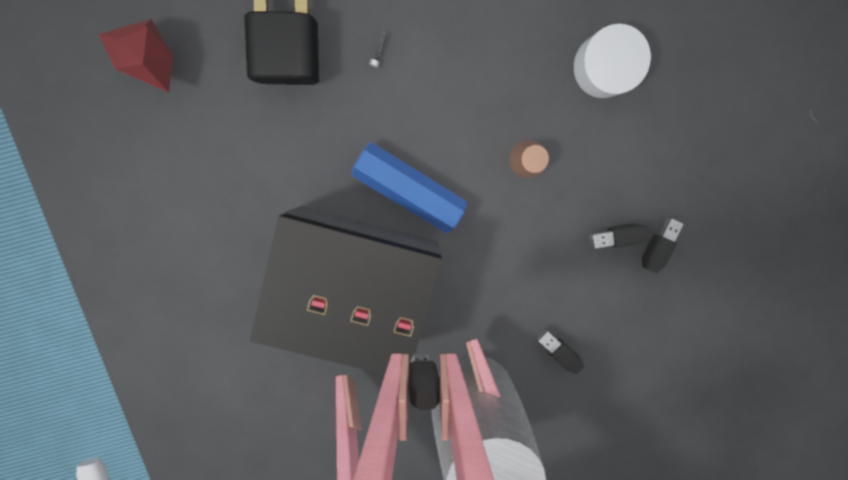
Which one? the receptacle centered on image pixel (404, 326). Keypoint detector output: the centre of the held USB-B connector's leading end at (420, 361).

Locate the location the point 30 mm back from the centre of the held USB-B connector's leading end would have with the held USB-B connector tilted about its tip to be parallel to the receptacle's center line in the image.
(421, 394)
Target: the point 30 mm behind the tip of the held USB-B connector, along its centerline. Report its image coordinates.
(425, 395)
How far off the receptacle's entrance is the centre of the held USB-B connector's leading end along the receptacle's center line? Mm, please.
37.3 mm
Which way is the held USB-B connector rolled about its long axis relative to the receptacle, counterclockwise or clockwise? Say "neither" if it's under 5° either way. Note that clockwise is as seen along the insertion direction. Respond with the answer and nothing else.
counterclockwise
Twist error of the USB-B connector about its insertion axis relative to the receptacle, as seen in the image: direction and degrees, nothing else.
counterclockwise 15°
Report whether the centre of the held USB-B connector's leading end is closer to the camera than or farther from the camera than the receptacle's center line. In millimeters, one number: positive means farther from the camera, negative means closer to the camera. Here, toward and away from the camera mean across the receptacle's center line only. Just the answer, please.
2.9
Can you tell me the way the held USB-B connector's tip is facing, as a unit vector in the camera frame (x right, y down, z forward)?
[-0.08, -0.17, 0.98]
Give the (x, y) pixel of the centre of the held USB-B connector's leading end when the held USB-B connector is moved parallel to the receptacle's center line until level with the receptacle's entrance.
(418, 331)
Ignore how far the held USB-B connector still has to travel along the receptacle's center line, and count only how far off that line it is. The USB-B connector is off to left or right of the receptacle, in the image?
Right
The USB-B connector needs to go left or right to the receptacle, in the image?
Left
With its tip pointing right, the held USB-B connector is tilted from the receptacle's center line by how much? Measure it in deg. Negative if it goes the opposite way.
-3
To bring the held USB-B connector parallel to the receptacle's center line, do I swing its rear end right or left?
left
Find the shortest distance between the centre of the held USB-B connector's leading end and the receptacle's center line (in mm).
8.0 mm
